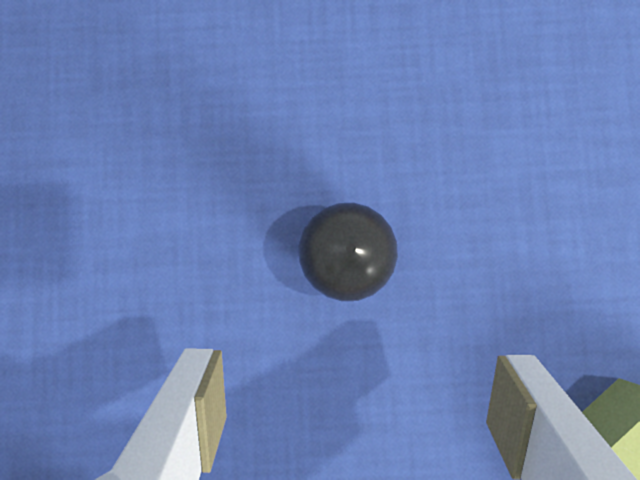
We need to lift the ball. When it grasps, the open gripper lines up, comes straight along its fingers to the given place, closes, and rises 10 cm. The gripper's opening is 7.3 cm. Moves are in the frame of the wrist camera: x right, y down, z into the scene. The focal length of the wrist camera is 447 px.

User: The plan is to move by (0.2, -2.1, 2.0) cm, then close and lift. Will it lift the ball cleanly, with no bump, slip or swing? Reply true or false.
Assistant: false

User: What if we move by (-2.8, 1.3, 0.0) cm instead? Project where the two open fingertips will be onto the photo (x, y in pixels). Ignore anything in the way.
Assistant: (122, 431) and (388, 437)

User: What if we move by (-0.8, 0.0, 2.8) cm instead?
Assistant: (218, 357) and (436, 362)

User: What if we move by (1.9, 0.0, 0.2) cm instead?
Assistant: (294, 381) and (555, 386)

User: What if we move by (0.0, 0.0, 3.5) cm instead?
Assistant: (245, 351) and (452, 355)

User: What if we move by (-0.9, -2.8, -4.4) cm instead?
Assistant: (123, 308) and (538, 316)

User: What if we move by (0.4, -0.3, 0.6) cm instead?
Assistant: (243, 366) and (497, 371)
